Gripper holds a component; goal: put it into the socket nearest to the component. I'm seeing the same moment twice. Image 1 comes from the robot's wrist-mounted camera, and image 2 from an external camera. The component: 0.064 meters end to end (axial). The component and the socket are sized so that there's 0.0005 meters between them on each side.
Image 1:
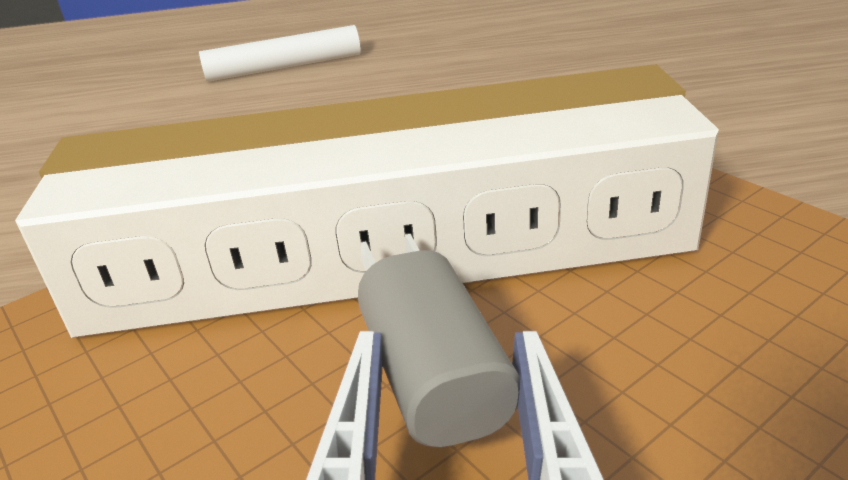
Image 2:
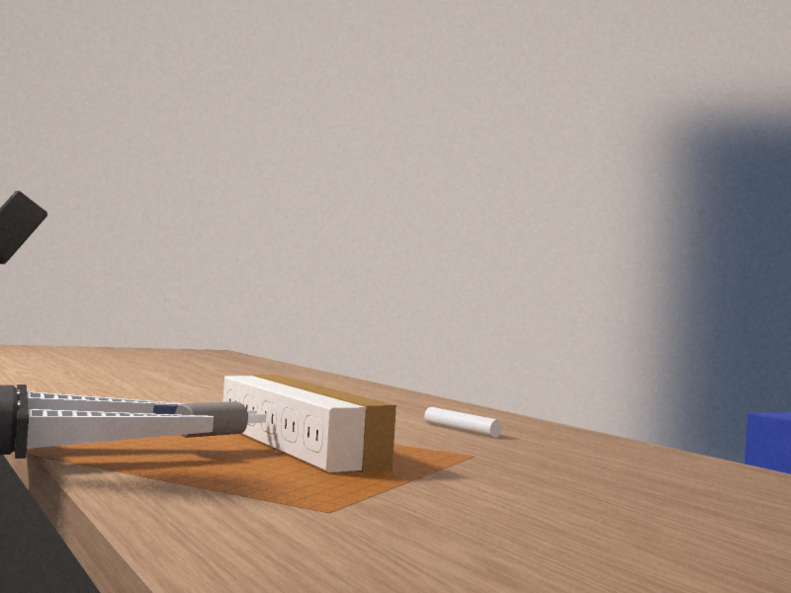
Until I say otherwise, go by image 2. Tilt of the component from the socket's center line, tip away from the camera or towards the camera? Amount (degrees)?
away, 11°
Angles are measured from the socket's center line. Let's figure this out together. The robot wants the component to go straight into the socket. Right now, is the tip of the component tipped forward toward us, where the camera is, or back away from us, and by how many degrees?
Back away from us, 11 degrees.
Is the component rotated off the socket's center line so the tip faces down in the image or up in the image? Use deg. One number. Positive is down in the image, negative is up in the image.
-2
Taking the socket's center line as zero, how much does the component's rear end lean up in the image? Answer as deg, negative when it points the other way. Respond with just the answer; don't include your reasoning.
-2
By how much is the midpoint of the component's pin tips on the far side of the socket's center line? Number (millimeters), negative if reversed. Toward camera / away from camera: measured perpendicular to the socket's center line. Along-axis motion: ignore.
0.6
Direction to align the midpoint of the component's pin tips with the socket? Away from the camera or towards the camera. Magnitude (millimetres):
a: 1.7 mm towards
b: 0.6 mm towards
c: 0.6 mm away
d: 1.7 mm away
b
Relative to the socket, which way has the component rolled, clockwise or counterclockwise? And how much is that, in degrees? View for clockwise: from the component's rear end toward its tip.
clockwise, 4°
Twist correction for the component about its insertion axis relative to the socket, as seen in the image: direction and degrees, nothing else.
counterclockwise 4°
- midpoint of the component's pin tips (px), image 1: [385, 246]
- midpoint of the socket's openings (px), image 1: [387, 238]
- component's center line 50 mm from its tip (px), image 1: [444, 365]
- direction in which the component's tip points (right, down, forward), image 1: [-0.31, -0.52, 0.80]
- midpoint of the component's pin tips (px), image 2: [261, 416]
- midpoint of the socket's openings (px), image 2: [268, 417]
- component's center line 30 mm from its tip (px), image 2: [225, 418]
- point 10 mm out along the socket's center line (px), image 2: [256, 417]
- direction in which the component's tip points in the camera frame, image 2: [0.73, 0.05, 0.68]
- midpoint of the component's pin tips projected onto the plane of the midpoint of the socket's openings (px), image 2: [268, 416]
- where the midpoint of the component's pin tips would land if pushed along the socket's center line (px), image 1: [384, 235]
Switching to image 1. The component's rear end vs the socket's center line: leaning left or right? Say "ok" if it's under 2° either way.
right
